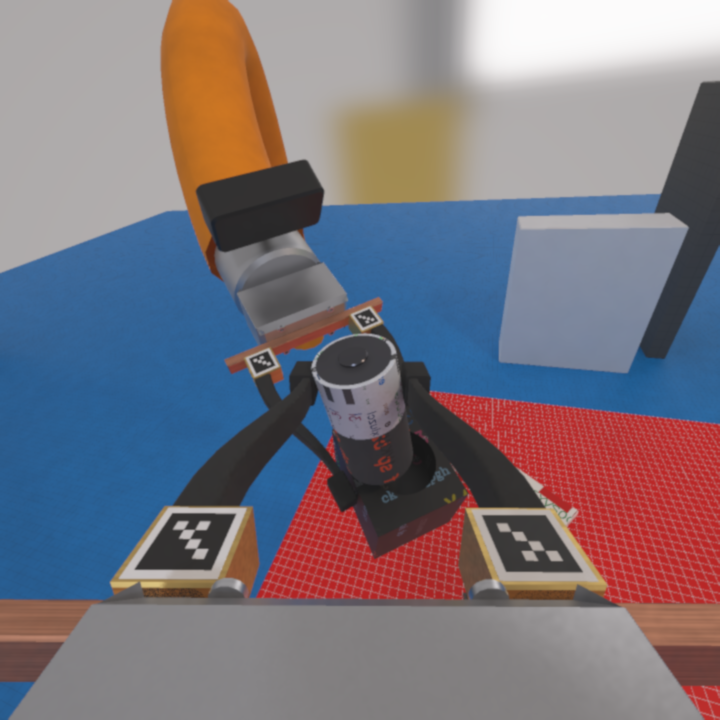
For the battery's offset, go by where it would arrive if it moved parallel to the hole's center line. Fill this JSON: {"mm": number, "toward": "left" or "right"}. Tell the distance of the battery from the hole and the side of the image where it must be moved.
{"mm": 11, "toward": "right"}

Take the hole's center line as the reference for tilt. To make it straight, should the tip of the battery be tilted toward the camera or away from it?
The tip should be tilted 10° away from the camera.

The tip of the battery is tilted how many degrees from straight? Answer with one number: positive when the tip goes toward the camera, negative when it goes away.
+10°

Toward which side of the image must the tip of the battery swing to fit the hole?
Left
